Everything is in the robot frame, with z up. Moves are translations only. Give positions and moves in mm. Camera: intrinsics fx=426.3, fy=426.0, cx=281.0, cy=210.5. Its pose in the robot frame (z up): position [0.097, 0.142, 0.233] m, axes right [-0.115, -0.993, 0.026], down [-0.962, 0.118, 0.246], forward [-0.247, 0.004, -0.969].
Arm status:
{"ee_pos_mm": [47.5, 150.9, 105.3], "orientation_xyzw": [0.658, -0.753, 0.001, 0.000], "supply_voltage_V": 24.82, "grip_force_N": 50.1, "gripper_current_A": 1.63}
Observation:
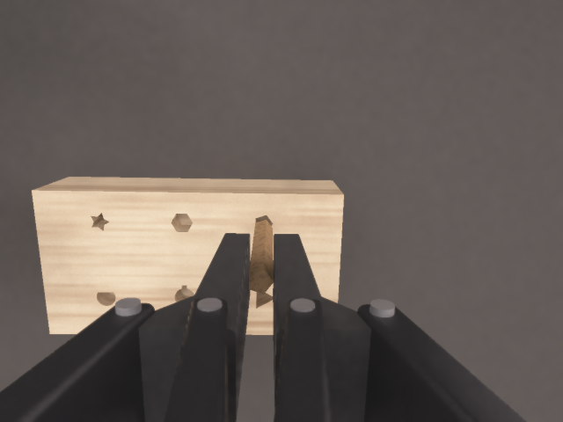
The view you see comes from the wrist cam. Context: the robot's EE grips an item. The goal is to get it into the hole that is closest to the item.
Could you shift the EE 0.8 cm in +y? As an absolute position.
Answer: [47.5, 158.9, 105.3]
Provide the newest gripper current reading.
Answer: 1.63 A
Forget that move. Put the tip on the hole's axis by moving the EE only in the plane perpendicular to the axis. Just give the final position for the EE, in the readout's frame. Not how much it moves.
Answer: [47.5, 150.9, 105.3]
